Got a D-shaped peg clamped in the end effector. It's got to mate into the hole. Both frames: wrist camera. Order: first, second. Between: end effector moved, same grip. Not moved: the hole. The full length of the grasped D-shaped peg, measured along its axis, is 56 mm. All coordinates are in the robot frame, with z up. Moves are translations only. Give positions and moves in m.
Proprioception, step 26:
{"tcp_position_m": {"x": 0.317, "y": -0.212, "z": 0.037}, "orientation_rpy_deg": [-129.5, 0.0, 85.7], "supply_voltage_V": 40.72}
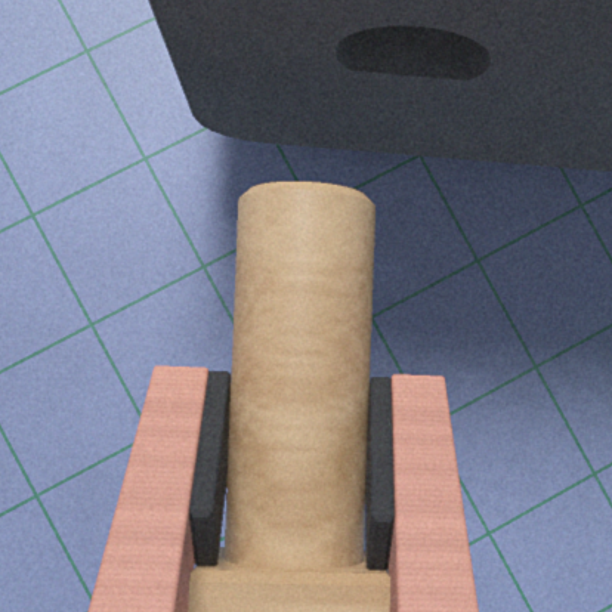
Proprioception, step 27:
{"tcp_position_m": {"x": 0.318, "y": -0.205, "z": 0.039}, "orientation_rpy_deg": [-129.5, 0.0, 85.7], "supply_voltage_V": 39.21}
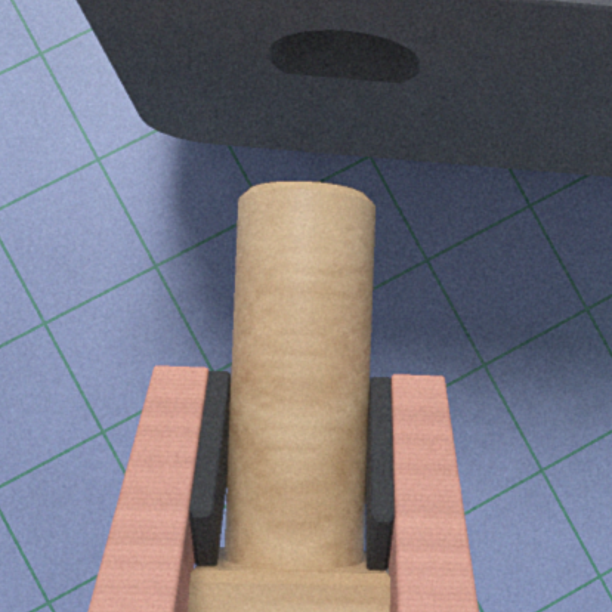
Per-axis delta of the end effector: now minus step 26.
{"x": 0.001, "y": 0.007, "z": 0.002}

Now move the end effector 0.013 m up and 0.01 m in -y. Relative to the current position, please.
{"x": 0.000, "y": -0.010, "z": 0.013}
